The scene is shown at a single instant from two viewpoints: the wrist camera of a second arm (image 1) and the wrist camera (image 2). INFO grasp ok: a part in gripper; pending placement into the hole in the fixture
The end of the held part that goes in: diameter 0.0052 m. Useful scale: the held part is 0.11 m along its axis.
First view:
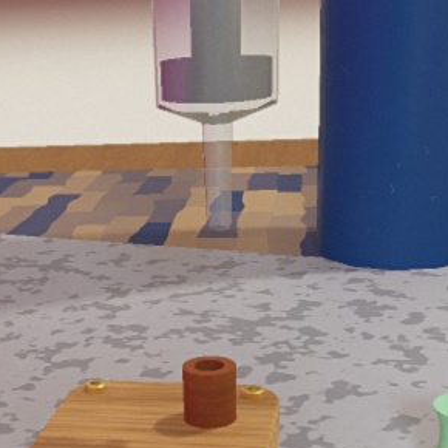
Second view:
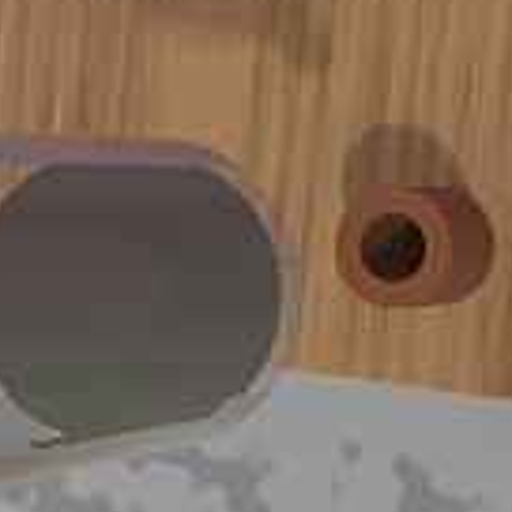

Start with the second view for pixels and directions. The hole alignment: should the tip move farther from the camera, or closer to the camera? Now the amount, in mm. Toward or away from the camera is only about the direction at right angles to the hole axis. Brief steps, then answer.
The second view: tip at x=279, y=283, hole at x=392, y=247
The first view: tip at x=218, y=228, hole at x=209, y=365
Let g be the gap along the axis, d the offset away from the second view's camera, and s the offset downward in the second view
s ≈ 2.3 mm
In the second view it looks 8.3 mm out along the axis: 0.36 g + 0.93 d - 0.01 s = 8.3
In the first view it looks 24.3 mm out along the axis: 0.93 g - 0.36 d + 0.01 s = 24.3
Solving: g = 25.7 mm, d = -1.0 mm
Final answer: Farther, 1.0 mm
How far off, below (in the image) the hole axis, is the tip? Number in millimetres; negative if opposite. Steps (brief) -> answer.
Tip at x=279, y=283, hole at x=392, y=247
Gap along the axis ≈ 25.7 mm
Pushed straight in, it lands at x=405, y=275
Its miss has a component of 28.0 px down in the image
Scale that way ≈ 12.13 px/mm
Offset = 28.0 / 12.13 = 2.3 mm
Final answer: 2.3
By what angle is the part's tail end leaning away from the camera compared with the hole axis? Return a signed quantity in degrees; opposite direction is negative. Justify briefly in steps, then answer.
If it were straight, the part would be seen about 23° from end-on
It's seen about 23° from end-on
Its tail end leans 23 - 23 = 0°
Final answer: 0
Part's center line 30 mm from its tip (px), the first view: x=215, y=46
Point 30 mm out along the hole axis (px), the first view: x=205, y=205
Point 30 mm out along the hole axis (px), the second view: x=240, y=254
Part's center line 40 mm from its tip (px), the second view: x=15, y=304
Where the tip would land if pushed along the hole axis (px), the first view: x=221, y=363
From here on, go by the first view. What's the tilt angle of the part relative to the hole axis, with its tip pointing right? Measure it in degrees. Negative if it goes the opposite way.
0
